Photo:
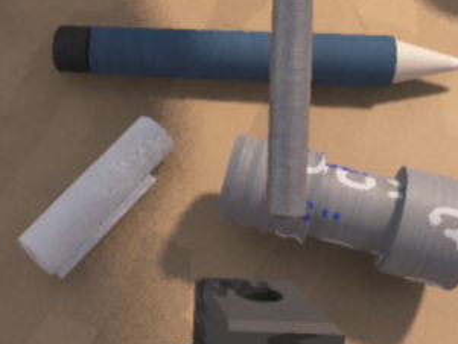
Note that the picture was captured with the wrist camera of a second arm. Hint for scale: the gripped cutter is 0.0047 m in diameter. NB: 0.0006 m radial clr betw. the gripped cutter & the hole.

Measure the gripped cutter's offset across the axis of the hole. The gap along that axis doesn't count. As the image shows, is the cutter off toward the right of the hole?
Yes
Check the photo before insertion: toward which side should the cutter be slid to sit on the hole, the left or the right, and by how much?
The left, 2.7 mm
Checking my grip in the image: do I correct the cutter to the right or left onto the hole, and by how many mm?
Left, 2.7 mm
